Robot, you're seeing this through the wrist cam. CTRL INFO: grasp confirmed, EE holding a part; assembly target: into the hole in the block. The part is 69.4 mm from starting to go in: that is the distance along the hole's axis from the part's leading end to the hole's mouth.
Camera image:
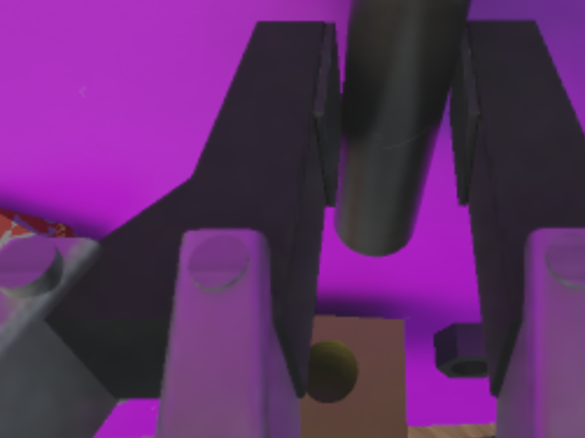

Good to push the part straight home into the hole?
Not yet. Swing the part's back end 3.9° right, pivoting on its tip. Move the part 2.4 mm to the near side. Then push it straight in.
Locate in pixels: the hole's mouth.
(329, 370)
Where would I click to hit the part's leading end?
(374, 219)
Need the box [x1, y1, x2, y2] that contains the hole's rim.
[299, 339, 358, 403]
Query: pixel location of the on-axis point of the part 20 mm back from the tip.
(387, 142)
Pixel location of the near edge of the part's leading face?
(364, 255)
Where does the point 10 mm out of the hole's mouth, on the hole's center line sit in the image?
(332, 356)
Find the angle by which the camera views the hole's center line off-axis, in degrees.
18.0
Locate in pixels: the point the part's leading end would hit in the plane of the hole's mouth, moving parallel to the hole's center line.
(333, 361)
